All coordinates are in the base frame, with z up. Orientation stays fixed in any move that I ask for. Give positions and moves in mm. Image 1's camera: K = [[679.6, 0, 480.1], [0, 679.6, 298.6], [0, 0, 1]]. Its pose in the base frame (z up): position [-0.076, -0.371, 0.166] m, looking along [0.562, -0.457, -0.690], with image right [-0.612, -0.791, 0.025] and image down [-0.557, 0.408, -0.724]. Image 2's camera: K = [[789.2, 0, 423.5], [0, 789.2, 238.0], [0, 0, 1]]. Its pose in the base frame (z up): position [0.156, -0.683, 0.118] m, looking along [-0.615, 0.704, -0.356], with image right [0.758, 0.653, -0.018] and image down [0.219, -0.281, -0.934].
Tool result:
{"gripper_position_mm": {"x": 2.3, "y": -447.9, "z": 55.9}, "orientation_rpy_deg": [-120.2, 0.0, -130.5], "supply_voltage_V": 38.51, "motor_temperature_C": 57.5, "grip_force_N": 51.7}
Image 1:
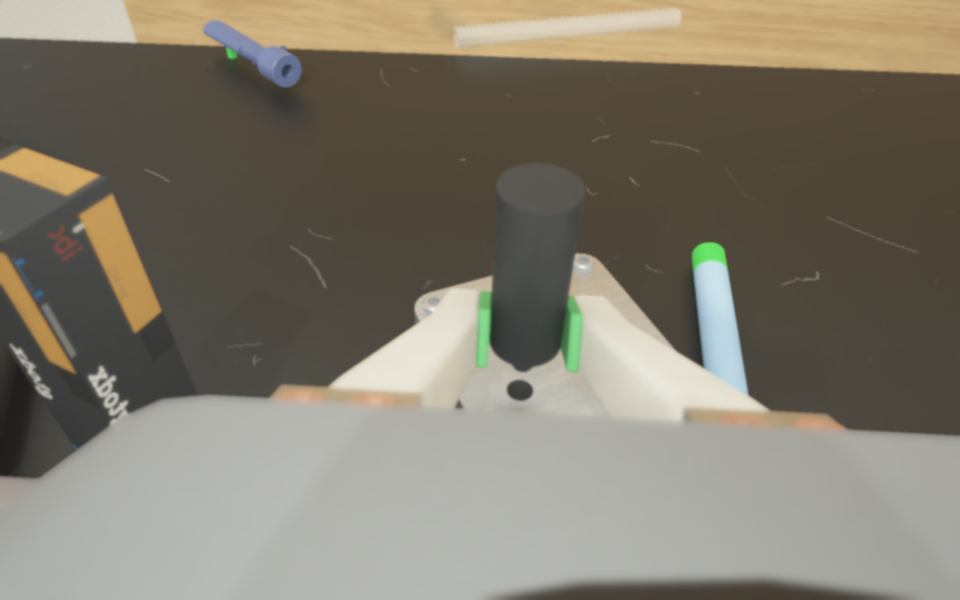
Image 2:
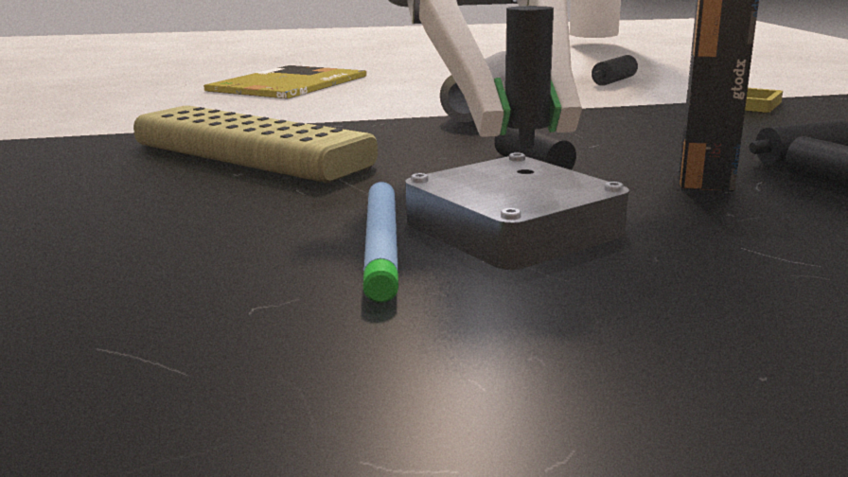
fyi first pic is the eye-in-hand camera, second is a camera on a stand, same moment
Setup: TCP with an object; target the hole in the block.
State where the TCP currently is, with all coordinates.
{"x": 2.3, "y": -447.9, "z": 55.9}
